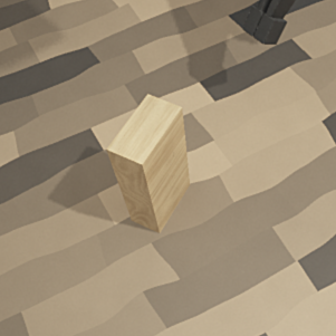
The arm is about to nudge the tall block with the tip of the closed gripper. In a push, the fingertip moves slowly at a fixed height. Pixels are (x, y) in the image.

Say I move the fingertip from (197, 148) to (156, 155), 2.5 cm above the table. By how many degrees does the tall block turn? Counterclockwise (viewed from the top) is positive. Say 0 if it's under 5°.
18
